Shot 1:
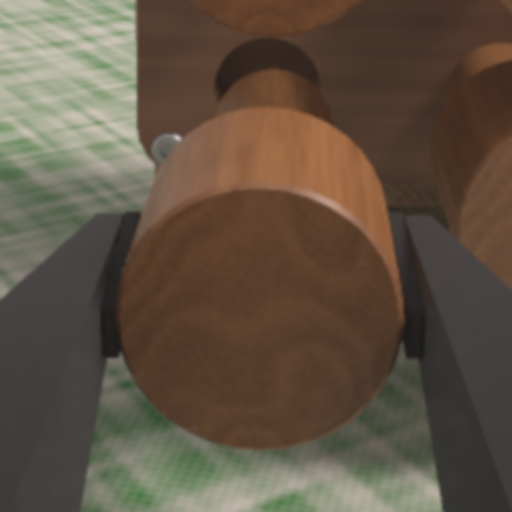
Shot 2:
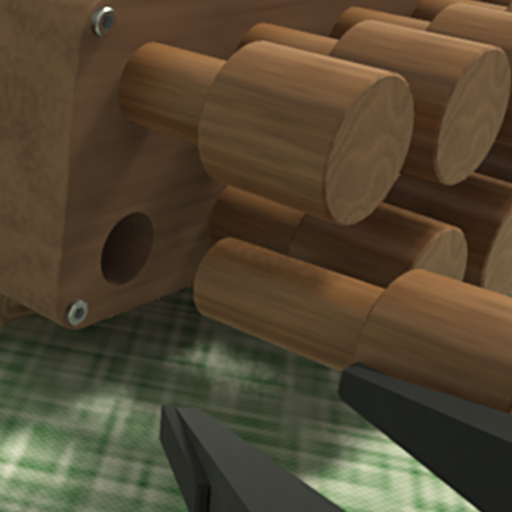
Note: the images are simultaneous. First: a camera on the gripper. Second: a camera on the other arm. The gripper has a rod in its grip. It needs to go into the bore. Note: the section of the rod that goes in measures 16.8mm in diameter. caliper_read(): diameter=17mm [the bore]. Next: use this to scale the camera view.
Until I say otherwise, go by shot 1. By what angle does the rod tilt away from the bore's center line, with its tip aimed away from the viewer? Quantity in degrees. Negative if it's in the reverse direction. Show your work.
If it were straight, the rod would be seen about 20° from end-on
It's seen about 16° from end-on
Its tail end leans 20 - 16 = 4° toward the viewer, so its tip points away from the viewer
Final answer: 4
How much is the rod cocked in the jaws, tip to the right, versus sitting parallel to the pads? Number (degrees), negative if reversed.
1
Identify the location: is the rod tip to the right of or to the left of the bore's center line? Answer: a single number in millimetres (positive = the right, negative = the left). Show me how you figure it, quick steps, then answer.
Tip at (273, 126), bore at (267, 88)
Gap along the axis ≈ 24.2 mm
Pushed straight in, it lands at (273, 74)
Its miss has a component of 5.8 px to the right
Scale that way ≈ 6.27 px/mm
Offset = 5.8 / 6.27 = 0.9 mm
Final answer: 0.9
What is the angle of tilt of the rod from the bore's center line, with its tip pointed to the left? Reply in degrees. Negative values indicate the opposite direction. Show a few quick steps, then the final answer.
Tip at (273, 126)
50 mm back along its center line: (263, 259)
If it were straight, that would be at (275, 287)
The difference has a component of 11.5 px to the left
At about 9.42 px/mm, that's 11.5 / 9.42 = 1.2 mm
Its tail end leans asin(1.2 / 50) = 1° that way, so its tip points to the right
Final answer: -1
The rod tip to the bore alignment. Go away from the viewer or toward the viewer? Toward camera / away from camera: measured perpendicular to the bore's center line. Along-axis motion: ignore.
away
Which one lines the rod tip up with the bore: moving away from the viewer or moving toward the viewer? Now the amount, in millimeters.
2.3 mm away
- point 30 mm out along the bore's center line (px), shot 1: (267, 156)
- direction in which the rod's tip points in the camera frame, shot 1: [0.02, -0.21, 0.98]
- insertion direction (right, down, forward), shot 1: [-0.01, -0.28, 0.96]
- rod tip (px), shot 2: (220, 277)
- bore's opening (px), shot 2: (127, 249)
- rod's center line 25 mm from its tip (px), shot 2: (327, 317)
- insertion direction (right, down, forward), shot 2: [-0.65, -0.34, 0.68]
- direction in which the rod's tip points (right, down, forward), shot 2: [-0.63, -0.29, 0.72]
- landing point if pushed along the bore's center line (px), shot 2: (131, 238)
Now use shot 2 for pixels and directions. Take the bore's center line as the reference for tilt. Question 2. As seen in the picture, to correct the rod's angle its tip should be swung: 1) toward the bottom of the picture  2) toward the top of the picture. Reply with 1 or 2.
2
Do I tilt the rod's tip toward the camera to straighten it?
Yes.
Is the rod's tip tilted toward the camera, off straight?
No.
